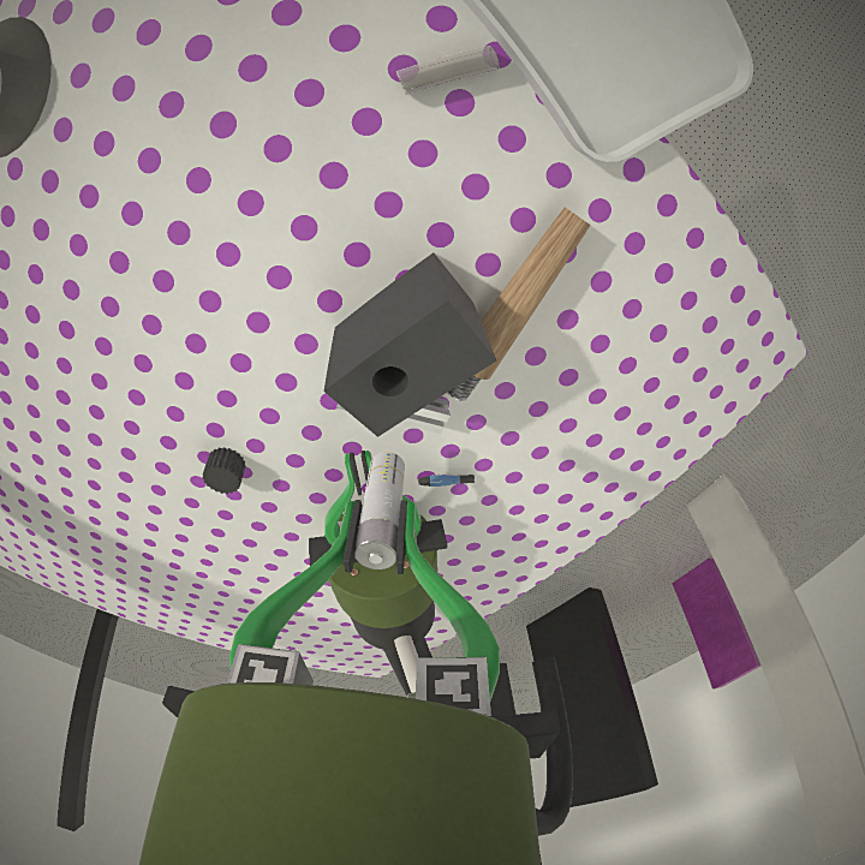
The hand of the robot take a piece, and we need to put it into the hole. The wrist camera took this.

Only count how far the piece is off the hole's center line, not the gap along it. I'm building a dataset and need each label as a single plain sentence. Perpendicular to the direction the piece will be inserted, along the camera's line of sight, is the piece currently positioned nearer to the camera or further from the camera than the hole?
It is positioned further from the camera.

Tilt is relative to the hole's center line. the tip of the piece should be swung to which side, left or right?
left

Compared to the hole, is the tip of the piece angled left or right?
Right.

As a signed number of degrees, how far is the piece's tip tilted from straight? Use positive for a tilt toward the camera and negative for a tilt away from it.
-10°

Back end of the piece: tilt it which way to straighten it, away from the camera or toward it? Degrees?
Away from the camera, 10°

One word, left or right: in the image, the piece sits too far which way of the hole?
left

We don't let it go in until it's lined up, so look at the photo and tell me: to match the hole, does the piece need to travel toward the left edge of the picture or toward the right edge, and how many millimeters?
Toward the right edge, 2.3 mm
